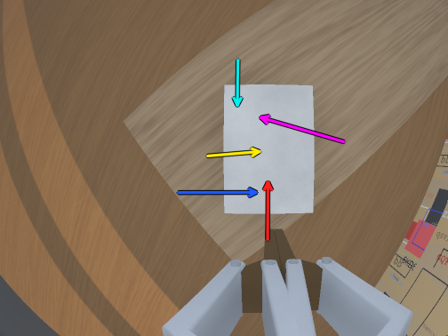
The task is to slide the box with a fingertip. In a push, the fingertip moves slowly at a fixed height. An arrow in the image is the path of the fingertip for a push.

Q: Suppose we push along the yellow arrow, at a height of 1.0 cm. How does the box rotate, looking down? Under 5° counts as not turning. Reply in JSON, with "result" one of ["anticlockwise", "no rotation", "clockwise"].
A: {"result": "no rotation"}
